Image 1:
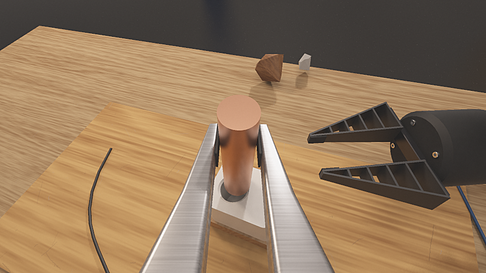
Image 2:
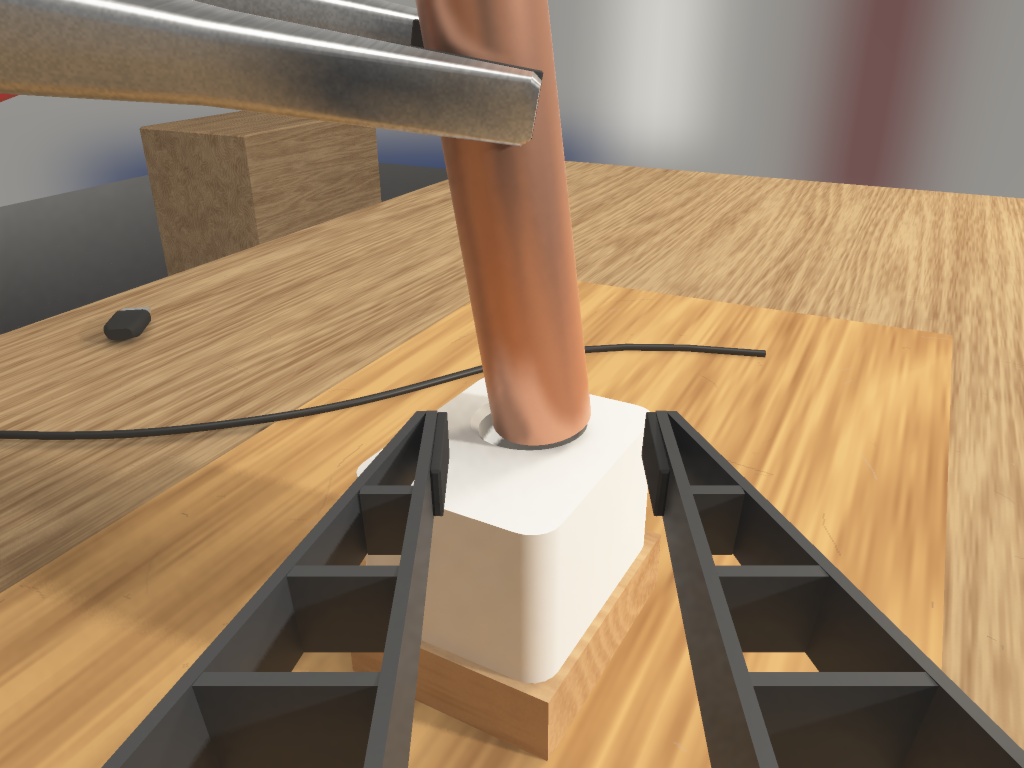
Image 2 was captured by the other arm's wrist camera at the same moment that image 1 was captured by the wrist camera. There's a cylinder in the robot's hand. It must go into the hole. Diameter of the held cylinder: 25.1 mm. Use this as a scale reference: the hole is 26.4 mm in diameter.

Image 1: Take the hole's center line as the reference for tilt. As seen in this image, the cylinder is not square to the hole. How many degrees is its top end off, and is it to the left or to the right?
5 degrees, to the right
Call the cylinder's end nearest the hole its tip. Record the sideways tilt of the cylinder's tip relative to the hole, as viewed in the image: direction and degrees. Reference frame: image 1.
Left, 5°
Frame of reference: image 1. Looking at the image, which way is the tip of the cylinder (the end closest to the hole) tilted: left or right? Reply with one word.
left
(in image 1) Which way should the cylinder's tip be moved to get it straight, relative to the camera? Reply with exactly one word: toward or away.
toward
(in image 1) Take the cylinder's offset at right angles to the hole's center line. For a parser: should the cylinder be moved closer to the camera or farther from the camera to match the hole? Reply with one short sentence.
It should be moved closer to the camera.
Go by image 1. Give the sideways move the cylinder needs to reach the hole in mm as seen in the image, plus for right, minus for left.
-5 mm
